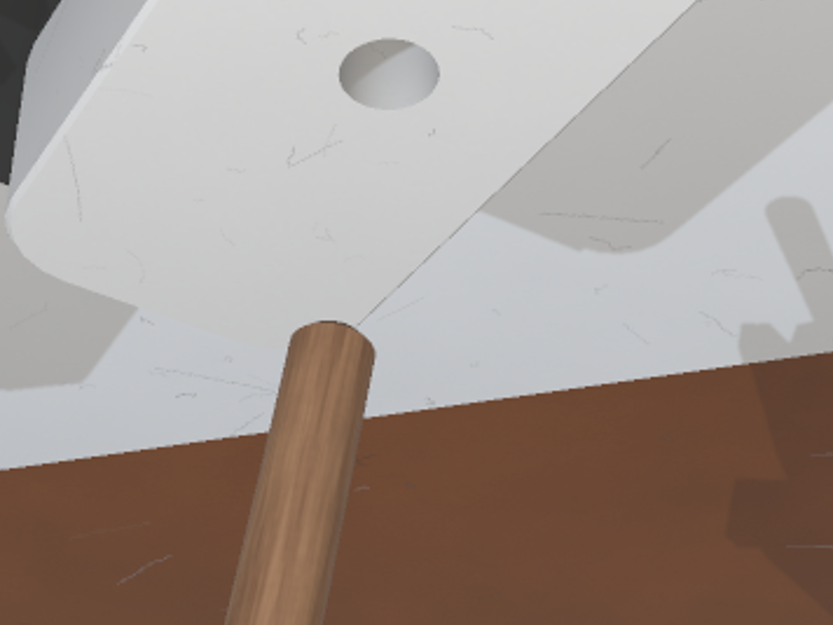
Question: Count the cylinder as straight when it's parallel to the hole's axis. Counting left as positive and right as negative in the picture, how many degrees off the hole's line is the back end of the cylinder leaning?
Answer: 9°
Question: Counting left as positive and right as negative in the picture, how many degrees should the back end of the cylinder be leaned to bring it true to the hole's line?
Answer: -9°
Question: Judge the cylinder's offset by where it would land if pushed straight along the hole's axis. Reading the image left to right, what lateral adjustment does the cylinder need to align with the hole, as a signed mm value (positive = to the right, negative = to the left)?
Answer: +4.3 mm
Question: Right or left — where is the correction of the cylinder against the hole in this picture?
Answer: Right
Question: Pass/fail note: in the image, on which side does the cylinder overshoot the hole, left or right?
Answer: Left
